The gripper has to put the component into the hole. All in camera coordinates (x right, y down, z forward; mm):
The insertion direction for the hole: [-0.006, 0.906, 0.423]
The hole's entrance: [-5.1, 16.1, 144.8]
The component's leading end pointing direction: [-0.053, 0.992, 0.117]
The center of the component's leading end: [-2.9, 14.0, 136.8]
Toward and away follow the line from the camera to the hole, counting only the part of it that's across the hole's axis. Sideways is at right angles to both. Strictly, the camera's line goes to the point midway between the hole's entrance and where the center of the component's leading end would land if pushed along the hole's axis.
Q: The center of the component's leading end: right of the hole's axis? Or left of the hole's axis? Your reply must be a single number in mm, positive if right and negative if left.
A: 2.0
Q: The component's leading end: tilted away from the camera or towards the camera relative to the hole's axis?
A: towards
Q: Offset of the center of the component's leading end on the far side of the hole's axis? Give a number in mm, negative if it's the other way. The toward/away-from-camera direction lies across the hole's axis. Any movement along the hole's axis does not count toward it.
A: -6.4
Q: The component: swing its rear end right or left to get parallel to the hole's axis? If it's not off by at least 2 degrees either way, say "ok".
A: left
